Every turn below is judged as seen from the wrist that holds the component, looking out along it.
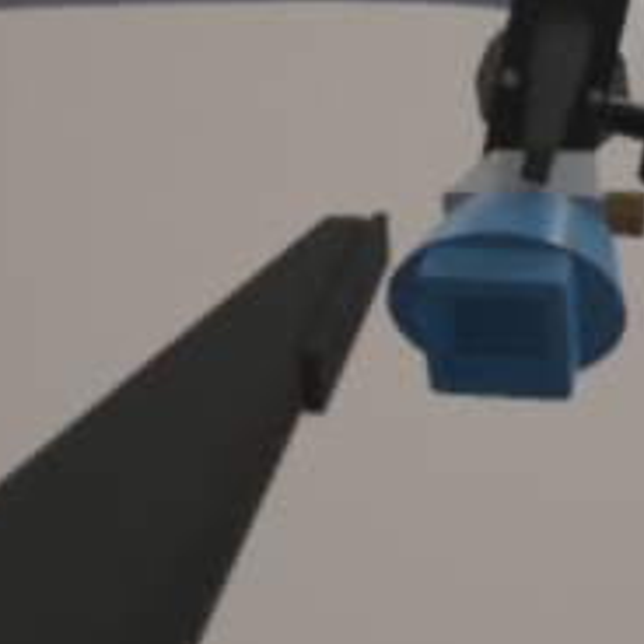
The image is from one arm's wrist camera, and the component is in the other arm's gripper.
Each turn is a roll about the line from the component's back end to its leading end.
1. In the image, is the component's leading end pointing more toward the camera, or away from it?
Toward
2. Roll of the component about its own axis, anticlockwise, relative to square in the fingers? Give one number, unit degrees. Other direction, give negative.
-12.9
